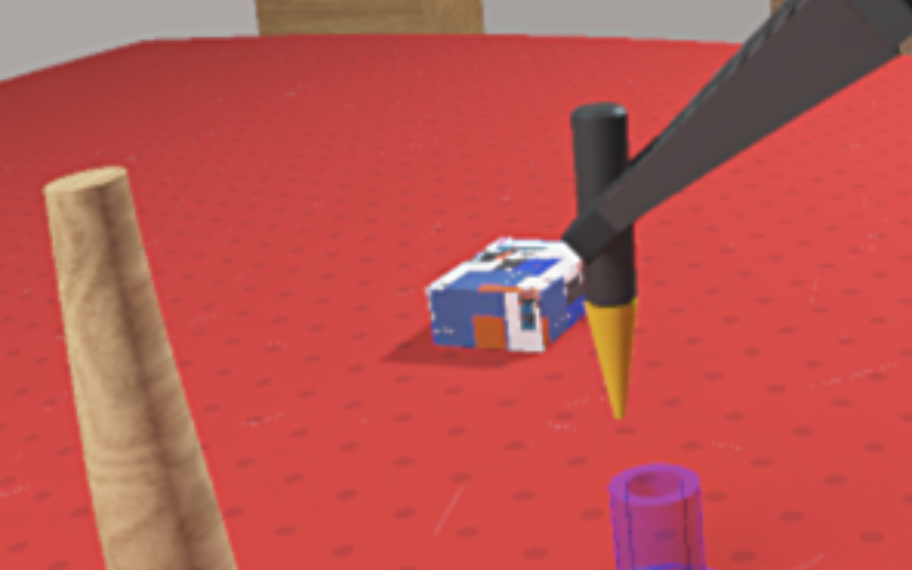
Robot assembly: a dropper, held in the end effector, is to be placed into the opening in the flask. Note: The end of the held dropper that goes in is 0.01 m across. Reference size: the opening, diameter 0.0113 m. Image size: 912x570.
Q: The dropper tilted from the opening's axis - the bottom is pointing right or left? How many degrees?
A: 0 deg
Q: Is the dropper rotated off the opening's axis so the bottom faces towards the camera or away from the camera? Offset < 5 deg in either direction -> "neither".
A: neither
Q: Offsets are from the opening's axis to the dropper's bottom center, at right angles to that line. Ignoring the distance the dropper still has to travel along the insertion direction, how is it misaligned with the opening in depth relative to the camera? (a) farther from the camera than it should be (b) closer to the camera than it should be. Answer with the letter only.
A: a
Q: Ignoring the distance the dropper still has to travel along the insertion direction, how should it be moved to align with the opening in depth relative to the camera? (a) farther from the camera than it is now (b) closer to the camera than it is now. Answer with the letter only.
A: b
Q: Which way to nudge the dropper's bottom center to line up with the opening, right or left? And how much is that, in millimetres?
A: right, 5.4 mm
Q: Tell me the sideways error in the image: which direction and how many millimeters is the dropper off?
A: Left, 5.4 mm
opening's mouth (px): (654, 483)
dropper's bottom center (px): (620, 417)
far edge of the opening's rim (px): (653, 471)
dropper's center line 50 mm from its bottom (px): (601, 160)
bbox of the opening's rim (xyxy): [625, 470, 683, 497]
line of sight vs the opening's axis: 63 deg
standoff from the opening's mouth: 12.9 mm
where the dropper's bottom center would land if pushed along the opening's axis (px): (625, 478)
